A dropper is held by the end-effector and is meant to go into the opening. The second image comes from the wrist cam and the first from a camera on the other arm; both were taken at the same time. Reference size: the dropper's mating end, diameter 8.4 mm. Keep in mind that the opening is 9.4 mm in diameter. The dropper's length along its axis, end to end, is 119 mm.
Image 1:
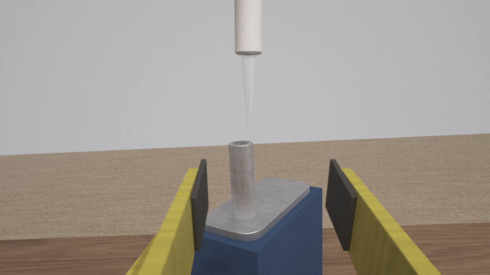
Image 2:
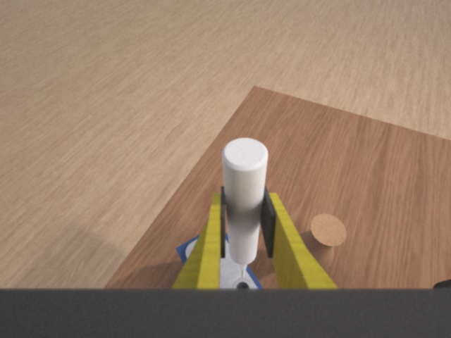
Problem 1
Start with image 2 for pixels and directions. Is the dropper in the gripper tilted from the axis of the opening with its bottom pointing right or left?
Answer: right
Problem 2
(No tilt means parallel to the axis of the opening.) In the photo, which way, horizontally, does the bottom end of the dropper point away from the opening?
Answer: Right
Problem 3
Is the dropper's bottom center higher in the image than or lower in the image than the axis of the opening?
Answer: higher
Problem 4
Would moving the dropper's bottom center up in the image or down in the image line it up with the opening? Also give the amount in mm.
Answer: down, 5.9 mm
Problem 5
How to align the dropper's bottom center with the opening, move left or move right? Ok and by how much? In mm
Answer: right, 0.3 mm
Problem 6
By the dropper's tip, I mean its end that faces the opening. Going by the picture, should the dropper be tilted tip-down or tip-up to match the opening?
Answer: tip-up
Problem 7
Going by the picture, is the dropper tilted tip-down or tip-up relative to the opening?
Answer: tip-down
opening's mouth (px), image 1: [240, 142]
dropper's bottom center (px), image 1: [249, 128]
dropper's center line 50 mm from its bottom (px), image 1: [248, 36]
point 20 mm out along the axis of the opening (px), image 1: [238, 107]
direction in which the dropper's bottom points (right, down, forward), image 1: [0.01, 0.99, 0.15]
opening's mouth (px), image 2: [242, 289]
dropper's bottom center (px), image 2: [242, 276]
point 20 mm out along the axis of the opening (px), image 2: [243, 281]
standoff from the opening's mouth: 7.5 mm
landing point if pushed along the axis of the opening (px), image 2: [241, 279]
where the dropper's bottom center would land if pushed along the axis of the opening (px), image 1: [249, 141]
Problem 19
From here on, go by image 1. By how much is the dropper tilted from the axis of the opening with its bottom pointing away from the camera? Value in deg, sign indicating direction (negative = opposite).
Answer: -2.9
